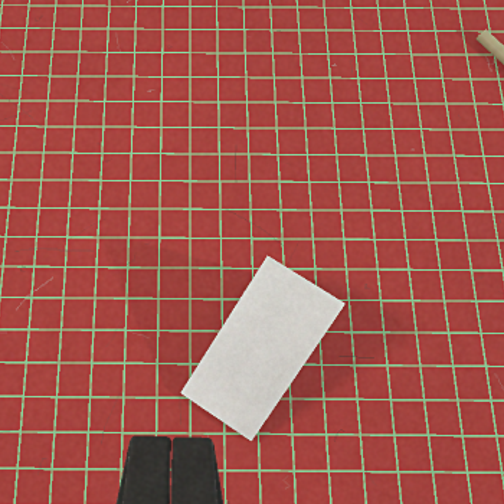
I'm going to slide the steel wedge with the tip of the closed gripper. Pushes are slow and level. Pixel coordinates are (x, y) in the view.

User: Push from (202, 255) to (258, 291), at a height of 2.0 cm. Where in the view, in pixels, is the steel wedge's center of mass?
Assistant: (267, 333)

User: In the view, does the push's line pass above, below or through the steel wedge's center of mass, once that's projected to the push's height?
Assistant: Above it

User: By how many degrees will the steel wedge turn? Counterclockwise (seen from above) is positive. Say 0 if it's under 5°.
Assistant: -16
